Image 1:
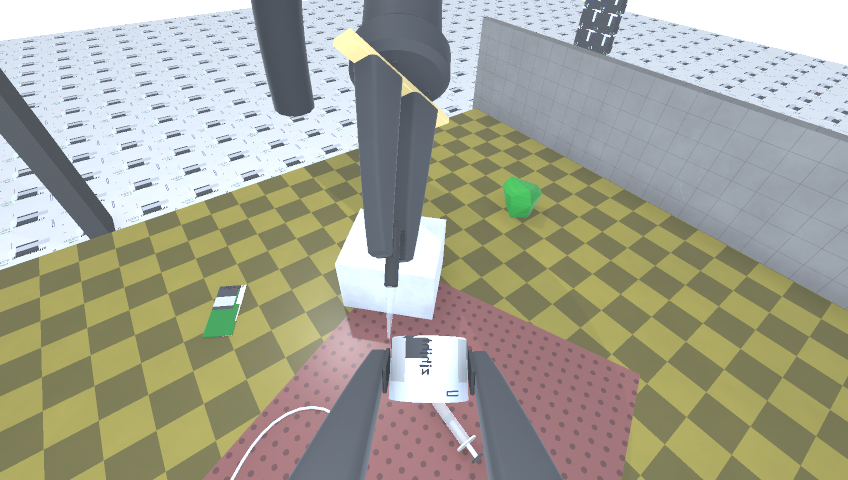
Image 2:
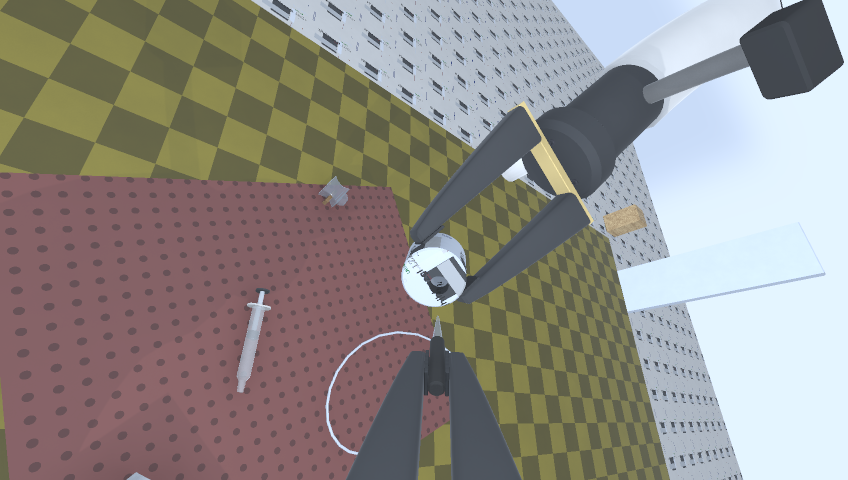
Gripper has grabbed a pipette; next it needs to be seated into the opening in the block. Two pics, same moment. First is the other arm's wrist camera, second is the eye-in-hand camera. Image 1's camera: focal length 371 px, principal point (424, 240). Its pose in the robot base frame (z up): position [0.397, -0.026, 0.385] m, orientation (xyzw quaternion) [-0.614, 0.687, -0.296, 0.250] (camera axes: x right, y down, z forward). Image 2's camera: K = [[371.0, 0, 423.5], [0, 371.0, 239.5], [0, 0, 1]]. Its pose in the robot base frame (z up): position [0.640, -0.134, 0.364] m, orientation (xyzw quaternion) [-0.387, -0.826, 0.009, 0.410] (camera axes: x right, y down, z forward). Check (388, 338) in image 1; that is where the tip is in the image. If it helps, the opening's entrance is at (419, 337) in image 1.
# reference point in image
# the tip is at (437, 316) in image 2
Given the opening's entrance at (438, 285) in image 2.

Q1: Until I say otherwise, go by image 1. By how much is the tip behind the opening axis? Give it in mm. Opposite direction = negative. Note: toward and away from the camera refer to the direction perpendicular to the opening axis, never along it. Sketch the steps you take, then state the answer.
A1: Image 1: tip at (388, 338), opening at (419, 337)
Image 2: tip at (437, 316), opening at (438, 285)
Let g be the gap along the axis, d the offset away from image 1's camera, and s the offset to the right in image 1
s ≈ -16.5 mm
In image 1 it looks -0.6 mm out along the axis: 1.0 g - 0.06 d = -0.6
In image 2 it looks 1.7 mm across the axis (right is positive): -0.72 d - 0.7 s = 1.7
Solving: g = 0.2 mm, d = 13.7 mm
Answer: 13.7
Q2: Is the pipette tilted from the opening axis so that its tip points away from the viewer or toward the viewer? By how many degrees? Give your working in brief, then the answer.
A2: Tip at (388, 338)
50 mm back along its center line: (392, 251)
If it were straight, that would be at (392, 252)
The difference has a component of 1.4 px toward the viewer
At about 0.47 px/mm, that's 1.4 / 0.47 = 3.0 mm
Its tail end leans asin(3.0 / 50) = 3° that way, so its tip points away from the viewer
Answer: Away, 3°
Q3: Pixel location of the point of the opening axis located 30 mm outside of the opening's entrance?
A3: (420, 281)
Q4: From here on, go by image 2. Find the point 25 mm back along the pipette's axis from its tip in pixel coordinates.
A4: (437, 337)
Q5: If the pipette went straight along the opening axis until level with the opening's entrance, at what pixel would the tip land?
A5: (437, 316)
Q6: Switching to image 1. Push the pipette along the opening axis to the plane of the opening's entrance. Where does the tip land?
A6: (388, 338)
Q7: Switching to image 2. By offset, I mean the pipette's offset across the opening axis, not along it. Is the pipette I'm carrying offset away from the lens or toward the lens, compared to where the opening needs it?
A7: It's offset away from the lens.
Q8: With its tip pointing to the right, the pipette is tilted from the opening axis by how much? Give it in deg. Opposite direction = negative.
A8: -2
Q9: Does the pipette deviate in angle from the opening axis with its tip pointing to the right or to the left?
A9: Left
